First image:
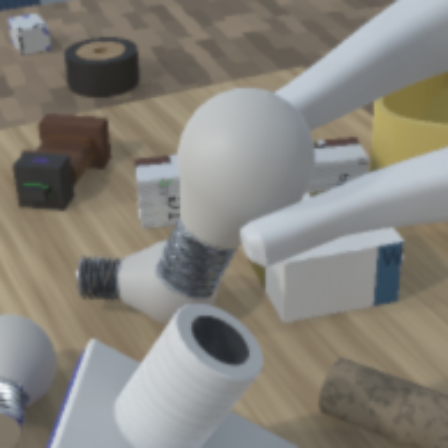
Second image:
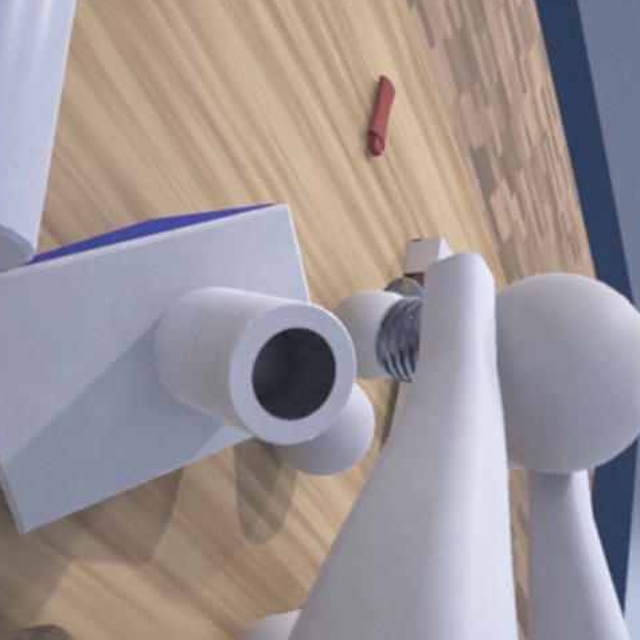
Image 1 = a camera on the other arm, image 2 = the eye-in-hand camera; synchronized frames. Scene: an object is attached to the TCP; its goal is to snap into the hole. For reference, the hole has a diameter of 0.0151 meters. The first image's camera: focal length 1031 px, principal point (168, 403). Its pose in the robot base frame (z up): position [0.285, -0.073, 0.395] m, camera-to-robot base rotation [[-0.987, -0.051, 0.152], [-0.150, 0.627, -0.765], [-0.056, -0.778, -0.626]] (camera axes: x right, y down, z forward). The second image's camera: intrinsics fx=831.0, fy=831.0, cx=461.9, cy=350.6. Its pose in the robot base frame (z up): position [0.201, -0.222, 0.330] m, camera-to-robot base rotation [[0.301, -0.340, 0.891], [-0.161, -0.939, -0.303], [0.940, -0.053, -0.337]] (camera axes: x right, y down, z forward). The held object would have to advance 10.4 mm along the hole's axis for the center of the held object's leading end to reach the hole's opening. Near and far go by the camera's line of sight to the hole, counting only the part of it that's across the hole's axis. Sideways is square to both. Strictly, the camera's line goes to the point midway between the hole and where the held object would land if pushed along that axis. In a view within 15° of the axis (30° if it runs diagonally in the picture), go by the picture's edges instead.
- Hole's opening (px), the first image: (220, 340)
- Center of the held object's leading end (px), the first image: (183, 281)
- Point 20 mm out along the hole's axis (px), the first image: (267, 276)
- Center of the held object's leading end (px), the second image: (405, 337)
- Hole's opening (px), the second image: (295, 374)
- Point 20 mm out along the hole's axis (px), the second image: (364, 396)
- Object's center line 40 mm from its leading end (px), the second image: (616, 386)
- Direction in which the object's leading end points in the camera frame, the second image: [-0.72, -0.17, 0.68]
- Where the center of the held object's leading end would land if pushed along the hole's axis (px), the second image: (369, 330)
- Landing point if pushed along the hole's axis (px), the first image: (160, 315)
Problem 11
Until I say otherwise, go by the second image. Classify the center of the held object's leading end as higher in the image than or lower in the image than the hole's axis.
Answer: Higher
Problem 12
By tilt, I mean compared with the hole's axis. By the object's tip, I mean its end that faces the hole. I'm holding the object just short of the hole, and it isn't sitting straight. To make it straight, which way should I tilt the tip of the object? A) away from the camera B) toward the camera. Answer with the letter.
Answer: A
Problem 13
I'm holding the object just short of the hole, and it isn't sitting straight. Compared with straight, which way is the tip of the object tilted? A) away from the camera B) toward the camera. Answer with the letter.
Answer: B
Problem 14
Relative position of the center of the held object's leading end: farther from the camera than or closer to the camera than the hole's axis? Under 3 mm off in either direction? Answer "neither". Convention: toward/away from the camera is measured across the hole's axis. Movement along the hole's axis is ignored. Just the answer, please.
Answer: Farther
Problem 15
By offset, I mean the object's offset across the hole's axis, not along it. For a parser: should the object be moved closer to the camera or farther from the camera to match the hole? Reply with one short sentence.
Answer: It should be moved closer to the camera.
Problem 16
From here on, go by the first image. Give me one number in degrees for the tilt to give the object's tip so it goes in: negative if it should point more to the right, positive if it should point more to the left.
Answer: +6°
